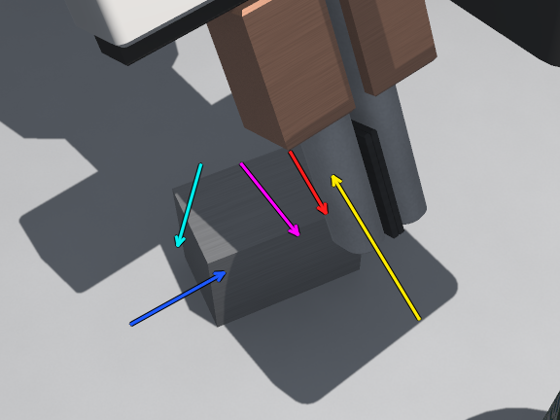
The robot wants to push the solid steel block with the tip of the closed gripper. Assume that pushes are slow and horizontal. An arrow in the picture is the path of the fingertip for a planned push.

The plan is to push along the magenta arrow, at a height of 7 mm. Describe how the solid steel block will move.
It slides, and turns clockwise by about 15° (seen from above).
